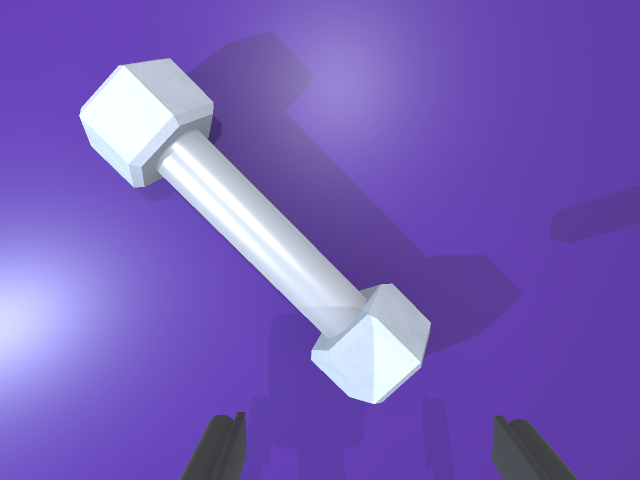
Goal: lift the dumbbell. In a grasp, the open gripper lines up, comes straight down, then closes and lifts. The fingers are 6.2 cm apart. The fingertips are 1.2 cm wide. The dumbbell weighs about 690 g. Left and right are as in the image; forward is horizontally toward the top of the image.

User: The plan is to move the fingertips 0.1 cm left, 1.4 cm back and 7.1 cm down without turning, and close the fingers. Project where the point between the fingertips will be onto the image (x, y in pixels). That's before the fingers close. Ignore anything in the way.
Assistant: (351, 366)

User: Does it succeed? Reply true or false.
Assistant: false

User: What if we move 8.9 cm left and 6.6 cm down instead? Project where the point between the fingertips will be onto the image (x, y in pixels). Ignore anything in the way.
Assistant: (139, 336)

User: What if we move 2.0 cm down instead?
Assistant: (363, 395)

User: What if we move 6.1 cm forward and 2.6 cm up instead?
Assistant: (388, 193)

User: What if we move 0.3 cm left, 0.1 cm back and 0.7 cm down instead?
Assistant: (353, 423)
